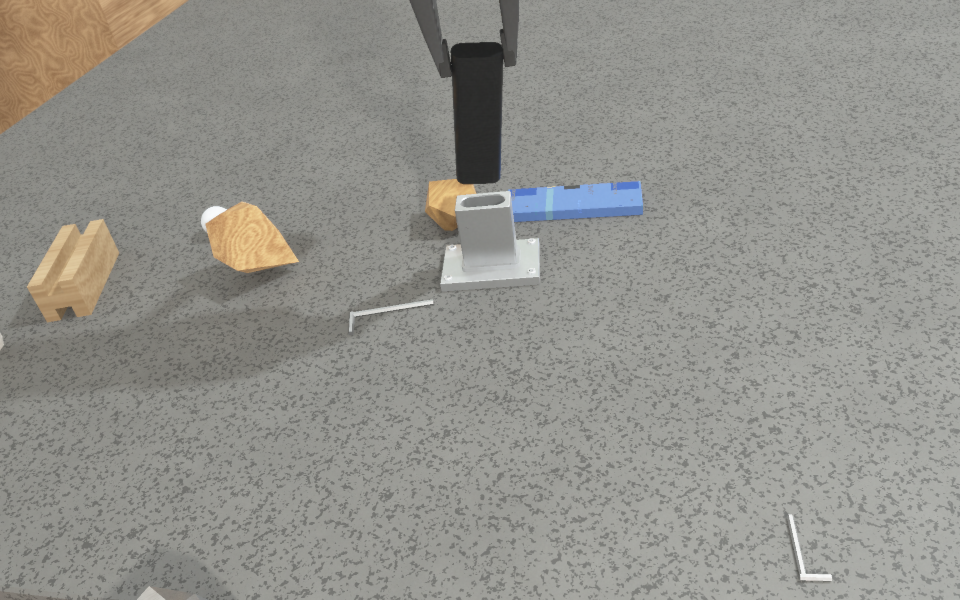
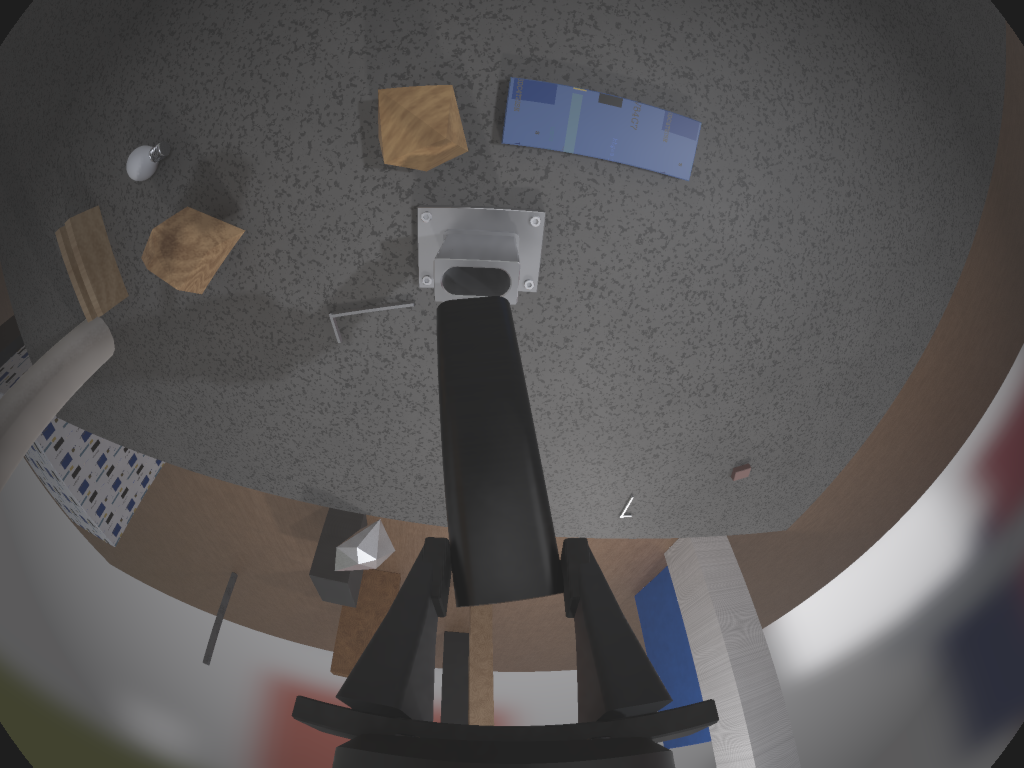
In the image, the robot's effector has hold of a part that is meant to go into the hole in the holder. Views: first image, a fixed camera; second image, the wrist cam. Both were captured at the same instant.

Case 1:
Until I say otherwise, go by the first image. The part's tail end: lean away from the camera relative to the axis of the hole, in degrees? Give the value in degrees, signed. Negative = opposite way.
-20

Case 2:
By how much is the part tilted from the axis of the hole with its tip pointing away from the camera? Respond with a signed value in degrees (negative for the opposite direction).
20

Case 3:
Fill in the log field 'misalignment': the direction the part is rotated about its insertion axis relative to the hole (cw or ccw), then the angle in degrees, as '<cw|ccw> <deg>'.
ccw 4

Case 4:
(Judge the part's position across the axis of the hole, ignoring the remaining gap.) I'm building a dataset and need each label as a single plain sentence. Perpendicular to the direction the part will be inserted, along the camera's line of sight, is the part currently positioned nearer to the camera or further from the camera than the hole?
It is positioned nearer to the camera.

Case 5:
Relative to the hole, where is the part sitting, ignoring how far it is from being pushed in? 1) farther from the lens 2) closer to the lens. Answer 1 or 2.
2
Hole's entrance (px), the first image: (482, 200)
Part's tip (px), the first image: (478, 176)
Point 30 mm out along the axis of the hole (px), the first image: (477, 163)
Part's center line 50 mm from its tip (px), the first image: (477, 124)
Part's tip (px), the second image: (473, 309)
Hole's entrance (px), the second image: (476, 282)
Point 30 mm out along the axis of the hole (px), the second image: (472, 309)
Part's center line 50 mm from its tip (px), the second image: (485, 415)
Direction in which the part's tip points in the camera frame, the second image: [-0.14, -0.82, 0.55]
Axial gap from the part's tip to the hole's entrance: 21 mm
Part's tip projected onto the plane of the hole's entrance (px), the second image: (475, 290)
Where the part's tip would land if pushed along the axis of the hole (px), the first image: (482, 203)
